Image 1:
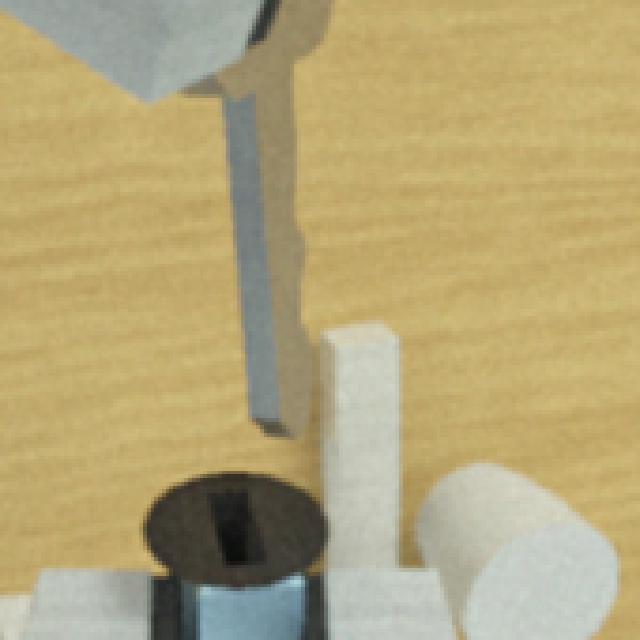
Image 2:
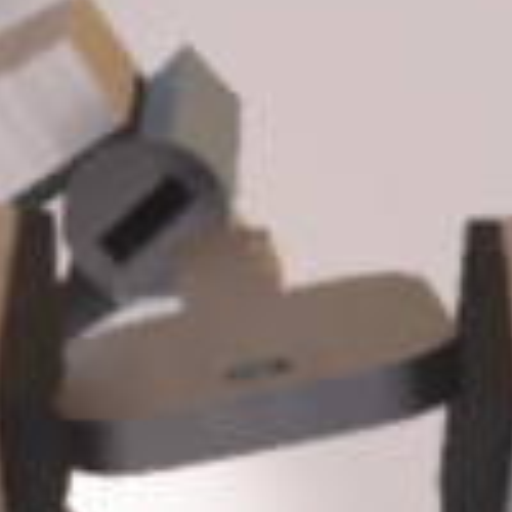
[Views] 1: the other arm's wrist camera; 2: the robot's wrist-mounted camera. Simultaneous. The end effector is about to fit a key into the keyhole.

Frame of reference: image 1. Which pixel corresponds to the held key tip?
(287, 431)

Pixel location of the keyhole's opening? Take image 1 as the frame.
(235, 528)

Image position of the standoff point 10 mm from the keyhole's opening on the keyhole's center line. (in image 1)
(236, 416)

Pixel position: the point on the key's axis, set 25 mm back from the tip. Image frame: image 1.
(262, 104)

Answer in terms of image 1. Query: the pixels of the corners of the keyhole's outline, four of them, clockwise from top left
(205, 494), (246, 490), (267, 563), (224, 567)

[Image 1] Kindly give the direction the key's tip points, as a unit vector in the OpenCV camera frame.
[0.08, 0.83, 0.56]

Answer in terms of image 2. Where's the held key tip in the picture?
(224, 243)

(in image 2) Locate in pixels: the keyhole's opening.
(145, 220)

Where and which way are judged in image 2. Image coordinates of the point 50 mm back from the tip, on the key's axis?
(268, 418)

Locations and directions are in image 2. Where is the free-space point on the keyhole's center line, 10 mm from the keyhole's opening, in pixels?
(138, 262)

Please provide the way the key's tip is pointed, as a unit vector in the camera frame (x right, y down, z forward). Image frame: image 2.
[-0.07, -0.20, 0.98]

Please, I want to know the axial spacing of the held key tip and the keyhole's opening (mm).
5 mm

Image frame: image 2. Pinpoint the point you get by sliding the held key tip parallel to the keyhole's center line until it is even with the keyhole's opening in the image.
(226, 223)

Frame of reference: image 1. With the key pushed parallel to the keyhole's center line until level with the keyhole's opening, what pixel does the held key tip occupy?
(285, 484)

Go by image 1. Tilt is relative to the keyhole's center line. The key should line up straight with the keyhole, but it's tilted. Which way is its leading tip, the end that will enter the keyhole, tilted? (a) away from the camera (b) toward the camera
b

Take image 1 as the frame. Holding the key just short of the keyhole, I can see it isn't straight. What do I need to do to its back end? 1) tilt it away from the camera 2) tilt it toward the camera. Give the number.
2

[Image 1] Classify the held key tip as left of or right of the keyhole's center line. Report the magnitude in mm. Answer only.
right, 4 mm

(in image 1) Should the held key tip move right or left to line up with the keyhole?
left

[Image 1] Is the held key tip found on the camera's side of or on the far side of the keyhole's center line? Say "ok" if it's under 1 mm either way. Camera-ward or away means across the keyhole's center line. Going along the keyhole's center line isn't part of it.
far side

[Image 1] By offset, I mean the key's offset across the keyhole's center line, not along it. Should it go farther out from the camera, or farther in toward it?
Farther in toward the camera, 5 mm.

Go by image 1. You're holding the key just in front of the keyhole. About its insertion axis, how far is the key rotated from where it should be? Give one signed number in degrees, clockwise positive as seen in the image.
+32.1°

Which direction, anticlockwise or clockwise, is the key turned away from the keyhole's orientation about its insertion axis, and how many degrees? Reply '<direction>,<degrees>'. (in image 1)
clockwise,32.1

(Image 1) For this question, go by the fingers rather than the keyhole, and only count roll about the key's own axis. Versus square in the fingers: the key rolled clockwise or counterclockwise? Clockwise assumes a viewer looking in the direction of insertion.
counterclockwise
